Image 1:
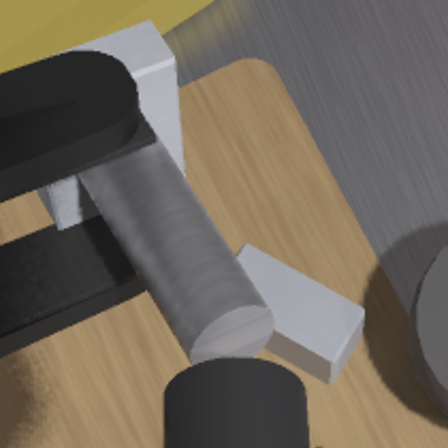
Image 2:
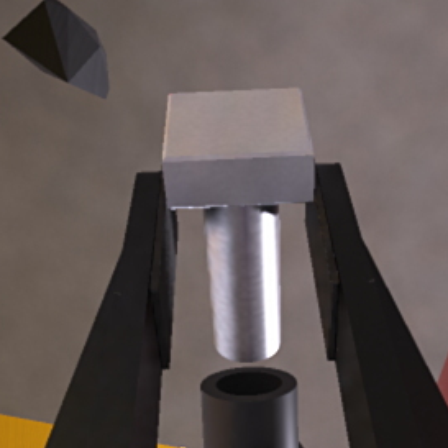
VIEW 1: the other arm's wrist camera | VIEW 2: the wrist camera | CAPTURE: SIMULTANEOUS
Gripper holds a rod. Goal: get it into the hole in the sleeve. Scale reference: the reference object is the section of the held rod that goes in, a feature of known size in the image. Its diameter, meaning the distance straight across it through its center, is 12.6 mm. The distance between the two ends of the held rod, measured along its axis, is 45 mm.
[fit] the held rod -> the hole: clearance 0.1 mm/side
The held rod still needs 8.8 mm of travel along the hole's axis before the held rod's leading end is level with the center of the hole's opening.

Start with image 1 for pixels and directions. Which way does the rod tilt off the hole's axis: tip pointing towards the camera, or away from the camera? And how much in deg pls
Towards, 1°

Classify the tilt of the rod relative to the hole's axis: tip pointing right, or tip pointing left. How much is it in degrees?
Right, 25°
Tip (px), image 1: (232, 341)
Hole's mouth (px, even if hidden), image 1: (235, 399)
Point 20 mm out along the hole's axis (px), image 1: (229, 271)
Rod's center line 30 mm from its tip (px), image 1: (134, 182)
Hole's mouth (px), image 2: (248, 383)
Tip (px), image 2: (247, 339)
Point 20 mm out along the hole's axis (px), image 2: (245, 281)
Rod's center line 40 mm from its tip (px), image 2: (237, 150)
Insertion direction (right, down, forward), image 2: [0.03, 0.97, 0.25]
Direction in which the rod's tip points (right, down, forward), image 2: [0.02, 0.77, 0.64]
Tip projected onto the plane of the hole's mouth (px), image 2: (249, 383)
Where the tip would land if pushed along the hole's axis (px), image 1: (235, 399)
